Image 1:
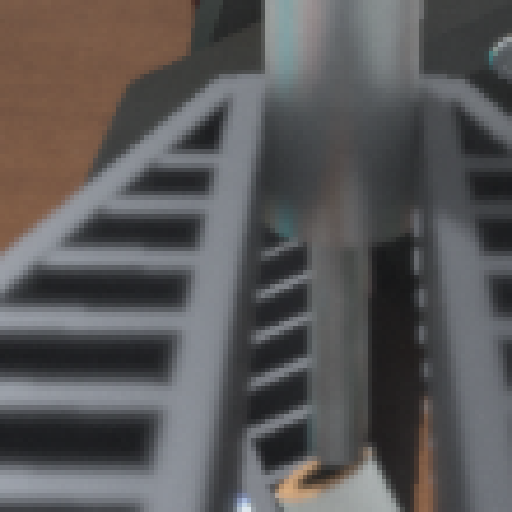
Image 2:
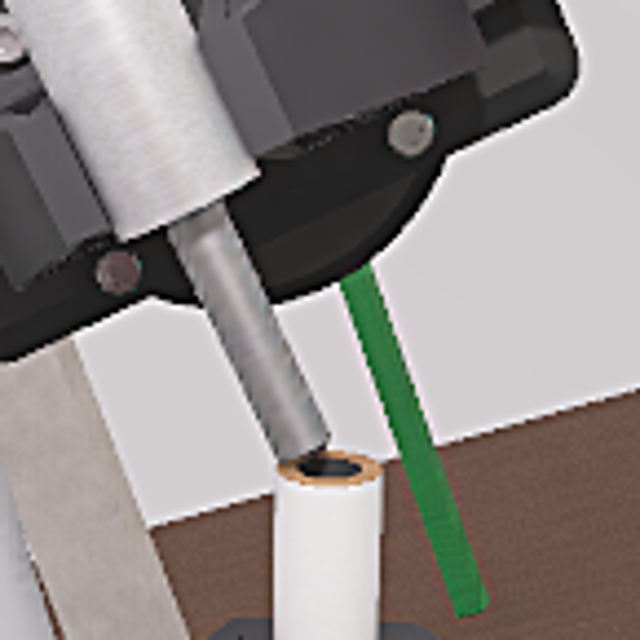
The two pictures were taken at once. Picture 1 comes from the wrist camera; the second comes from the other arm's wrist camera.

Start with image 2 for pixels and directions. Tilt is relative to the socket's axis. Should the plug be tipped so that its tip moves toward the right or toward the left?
Its tip should move toward the left.
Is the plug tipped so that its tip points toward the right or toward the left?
Its tip points toward the right.
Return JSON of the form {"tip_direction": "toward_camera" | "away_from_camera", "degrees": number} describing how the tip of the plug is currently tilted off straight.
{"tip_direction": "toward_camera", "degrees": 7}
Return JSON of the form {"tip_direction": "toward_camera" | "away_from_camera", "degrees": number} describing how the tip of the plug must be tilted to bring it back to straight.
{"tip_direction": "away_from_camera", "degrees": 7}
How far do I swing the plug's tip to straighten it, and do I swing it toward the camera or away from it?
7°, away from the camera
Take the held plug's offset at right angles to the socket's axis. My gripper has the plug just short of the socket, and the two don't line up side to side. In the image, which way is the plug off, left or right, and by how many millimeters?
Left, 1 mm
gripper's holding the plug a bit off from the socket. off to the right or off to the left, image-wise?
to the left
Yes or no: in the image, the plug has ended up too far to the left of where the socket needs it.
Yes
